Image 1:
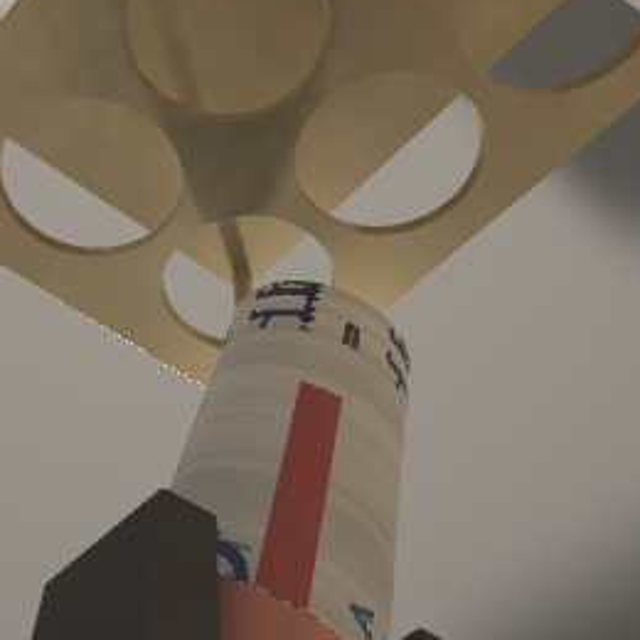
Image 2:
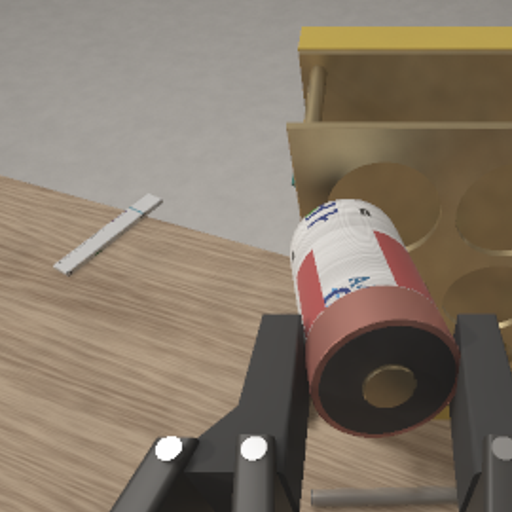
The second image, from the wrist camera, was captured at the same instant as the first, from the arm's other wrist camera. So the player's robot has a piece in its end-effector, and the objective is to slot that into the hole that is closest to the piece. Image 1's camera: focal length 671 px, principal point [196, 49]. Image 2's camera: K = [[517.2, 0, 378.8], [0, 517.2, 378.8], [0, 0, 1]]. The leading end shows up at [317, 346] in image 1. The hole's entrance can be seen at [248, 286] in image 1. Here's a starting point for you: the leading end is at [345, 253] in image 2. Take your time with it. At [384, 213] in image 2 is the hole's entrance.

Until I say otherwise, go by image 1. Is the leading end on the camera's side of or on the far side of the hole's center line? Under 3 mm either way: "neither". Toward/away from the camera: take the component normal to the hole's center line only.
Far side
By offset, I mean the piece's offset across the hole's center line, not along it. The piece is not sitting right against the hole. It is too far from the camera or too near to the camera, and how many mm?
Too far from the camera, by 5.5 mm.
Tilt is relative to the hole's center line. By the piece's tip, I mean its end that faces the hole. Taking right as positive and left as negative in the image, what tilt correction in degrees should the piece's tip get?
-20°
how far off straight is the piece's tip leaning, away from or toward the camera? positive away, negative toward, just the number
-2°
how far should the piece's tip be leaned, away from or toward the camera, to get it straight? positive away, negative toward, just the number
+2°
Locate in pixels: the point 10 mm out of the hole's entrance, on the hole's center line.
[252, 325]
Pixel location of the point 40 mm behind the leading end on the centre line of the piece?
[266, 584]
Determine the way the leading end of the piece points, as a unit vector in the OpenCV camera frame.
[0.33, -0.44, 0.84]
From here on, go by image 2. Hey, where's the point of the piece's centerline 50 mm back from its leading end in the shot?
[378, 353]
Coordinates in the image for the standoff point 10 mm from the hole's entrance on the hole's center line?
[384, 236]
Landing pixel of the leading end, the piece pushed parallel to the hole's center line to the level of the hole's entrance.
[346, 226]
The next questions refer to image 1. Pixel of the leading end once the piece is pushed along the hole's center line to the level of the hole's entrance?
[307, 300]
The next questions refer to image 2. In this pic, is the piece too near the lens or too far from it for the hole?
Too far
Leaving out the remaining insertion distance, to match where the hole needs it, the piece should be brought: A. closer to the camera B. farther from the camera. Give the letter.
A
